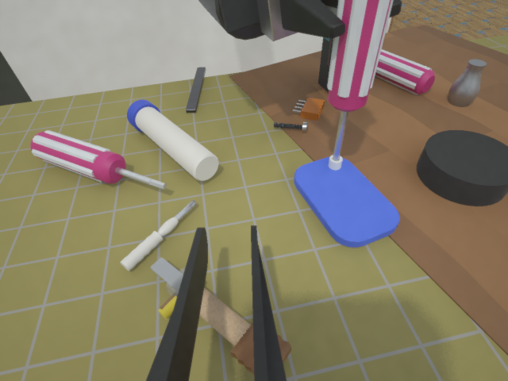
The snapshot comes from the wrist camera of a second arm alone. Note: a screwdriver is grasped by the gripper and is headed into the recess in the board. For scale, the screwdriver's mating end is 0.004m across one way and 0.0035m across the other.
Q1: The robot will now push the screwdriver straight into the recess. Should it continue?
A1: Yes. It's lined up and straight, so push it straight in.
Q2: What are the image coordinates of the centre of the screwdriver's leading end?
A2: (335, 158)
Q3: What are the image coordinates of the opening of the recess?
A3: (336, 158)
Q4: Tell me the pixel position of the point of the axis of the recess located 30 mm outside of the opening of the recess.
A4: (344, 116)
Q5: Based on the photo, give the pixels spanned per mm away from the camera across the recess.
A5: 1.1
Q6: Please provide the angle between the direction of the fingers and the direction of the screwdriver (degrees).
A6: 89.6°
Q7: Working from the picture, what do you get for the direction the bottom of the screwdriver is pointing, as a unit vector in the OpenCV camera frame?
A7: [0.05, 0.69, 0.72]
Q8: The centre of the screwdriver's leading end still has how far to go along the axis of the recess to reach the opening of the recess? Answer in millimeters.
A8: 0.2 mm
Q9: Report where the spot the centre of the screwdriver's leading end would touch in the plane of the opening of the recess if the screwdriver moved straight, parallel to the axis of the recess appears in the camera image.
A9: (335, 158)
